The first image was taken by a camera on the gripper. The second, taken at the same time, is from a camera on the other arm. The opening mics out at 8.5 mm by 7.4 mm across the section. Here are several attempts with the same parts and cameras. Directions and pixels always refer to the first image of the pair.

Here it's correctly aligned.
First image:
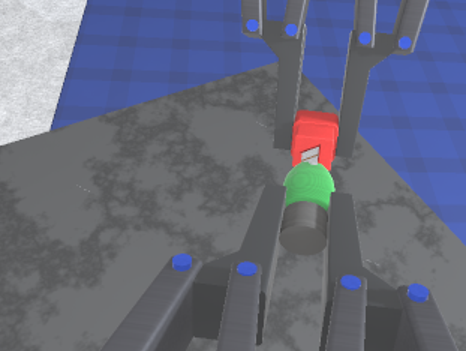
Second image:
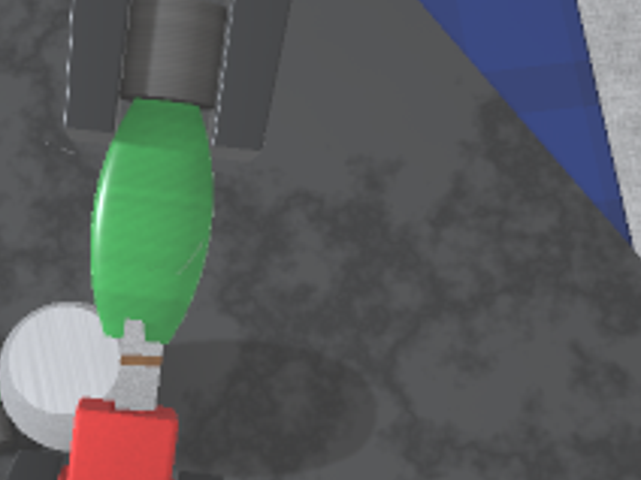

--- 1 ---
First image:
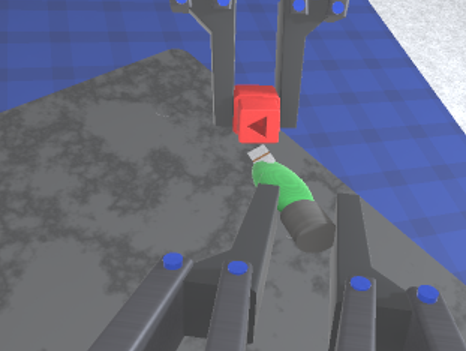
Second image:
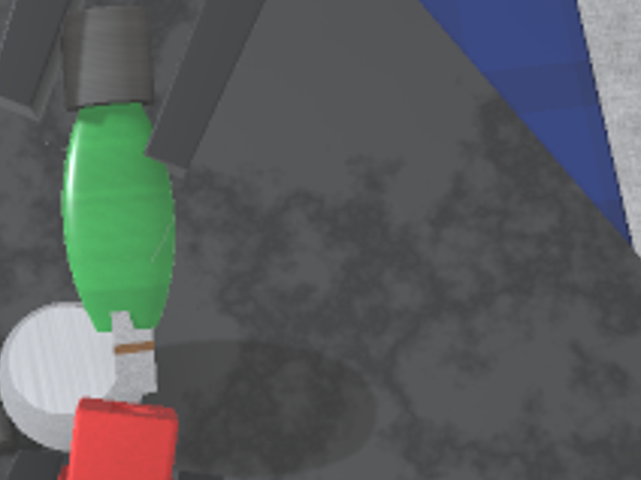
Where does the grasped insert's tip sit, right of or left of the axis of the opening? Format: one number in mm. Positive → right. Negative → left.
-3.3
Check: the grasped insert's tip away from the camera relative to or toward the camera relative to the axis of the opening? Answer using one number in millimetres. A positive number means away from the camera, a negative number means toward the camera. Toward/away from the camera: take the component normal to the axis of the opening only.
9.4
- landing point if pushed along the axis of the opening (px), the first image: (257, 151)

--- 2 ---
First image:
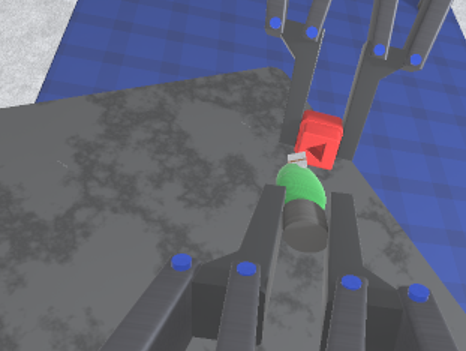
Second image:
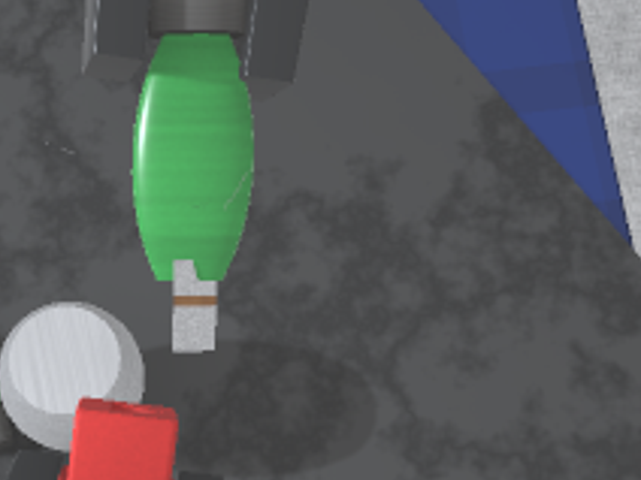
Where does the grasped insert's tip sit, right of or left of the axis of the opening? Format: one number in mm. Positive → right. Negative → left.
-7.5
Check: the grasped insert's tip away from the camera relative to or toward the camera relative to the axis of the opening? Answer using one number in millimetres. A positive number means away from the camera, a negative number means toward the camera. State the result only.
-0.6
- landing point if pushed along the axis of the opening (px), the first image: (298, 147)

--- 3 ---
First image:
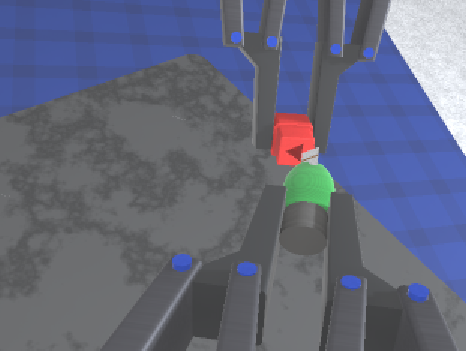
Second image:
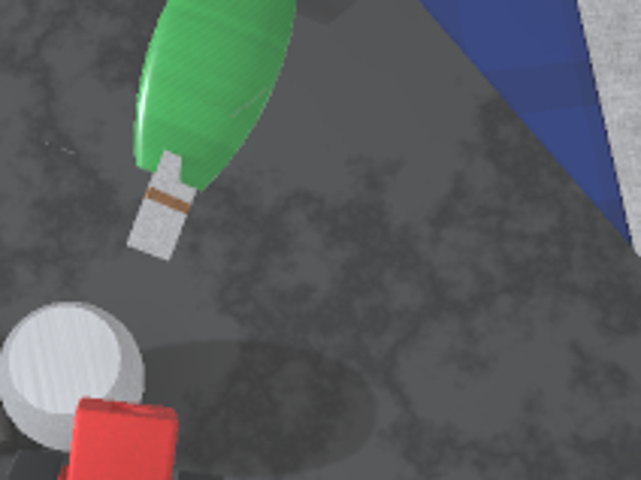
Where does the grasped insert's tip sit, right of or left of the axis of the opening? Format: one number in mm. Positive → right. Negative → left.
6.0
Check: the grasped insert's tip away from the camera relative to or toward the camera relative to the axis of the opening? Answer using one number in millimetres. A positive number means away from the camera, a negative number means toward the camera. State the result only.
-9.2
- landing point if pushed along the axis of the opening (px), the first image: (302, 129)

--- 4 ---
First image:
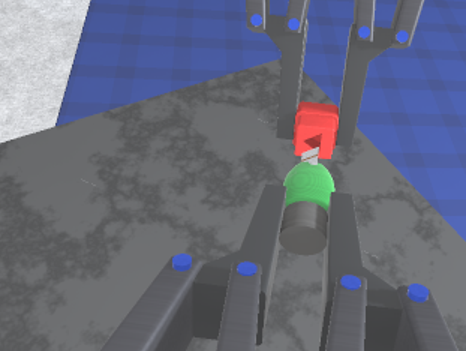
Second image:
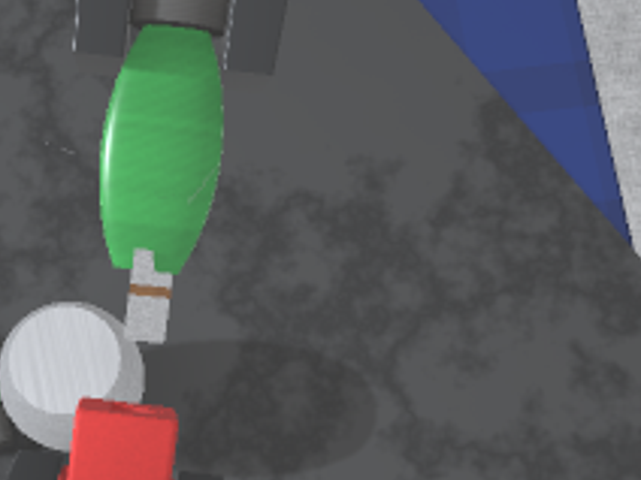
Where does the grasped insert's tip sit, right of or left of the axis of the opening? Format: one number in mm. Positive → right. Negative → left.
-0.1
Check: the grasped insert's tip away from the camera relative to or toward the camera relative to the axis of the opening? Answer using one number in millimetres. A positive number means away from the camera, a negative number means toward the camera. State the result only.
0.1
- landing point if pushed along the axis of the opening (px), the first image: (314, 143)
